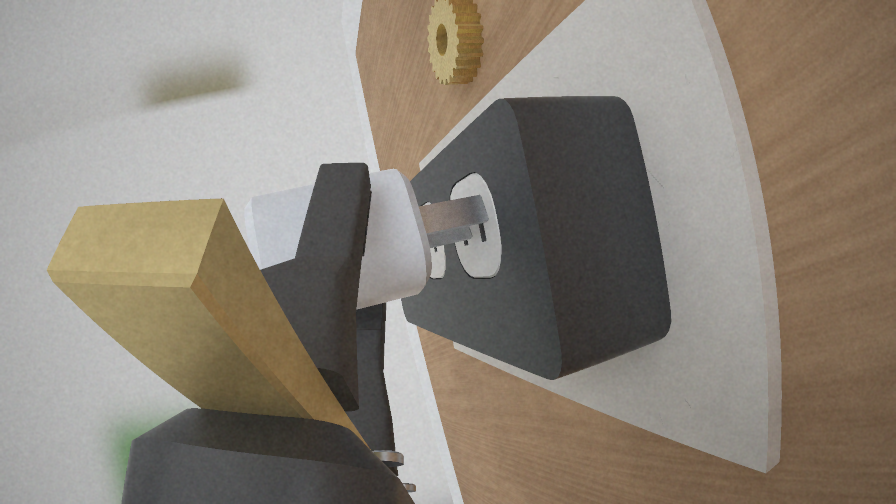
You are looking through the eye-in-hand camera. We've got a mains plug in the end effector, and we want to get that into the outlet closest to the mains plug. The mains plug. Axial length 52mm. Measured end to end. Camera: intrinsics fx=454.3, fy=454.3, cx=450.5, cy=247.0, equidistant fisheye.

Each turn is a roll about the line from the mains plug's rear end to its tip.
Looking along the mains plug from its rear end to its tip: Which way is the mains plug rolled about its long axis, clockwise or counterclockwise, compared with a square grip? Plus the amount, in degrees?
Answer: clockwise, 23°
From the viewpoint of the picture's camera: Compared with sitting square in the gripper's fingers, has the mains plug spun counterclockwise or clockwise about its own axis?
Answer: clockwise
